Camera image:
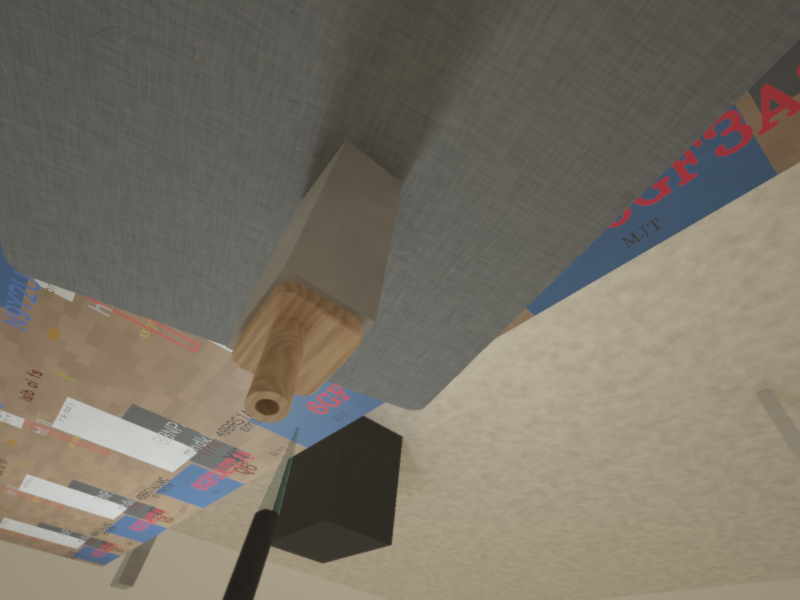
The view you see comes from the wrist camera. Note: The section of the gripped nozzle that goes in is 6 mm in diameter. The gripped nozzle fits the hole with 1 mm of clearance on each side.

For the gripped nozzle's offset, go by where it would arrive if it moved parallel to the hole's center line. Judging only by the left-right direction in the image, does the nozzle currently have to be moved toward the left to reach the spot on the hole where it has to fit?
Yes
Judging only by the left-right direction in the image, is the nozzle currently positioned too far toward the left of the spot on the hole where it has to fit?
No
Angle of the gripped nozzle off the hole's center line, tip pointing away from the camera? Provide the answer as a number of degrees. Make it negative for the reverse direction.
1
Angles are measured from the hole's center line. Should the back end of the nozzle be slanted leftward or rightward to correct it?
It should be slanted rightward.
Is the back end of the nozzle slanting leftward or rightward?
It slants leftward.
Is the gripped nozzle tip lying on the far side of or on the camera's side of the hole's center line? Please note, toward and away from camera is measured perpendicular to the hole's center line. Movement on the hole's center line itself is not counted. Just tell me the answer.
far side
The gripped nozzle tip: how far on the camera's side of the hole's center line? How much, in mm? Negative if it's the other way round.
-7.3
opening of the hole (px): [267, 407]
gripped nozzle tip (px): [298, 428]
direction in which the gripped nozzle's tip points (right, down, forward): [0.06, -0.51, 0.86]
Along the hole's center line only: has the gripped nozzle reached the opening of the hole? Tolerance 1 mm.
yes
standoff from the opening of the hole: 0.2 mm
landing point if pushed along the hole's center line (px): [298, 427]
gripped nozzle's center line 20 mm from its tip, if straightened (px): [287, 481]
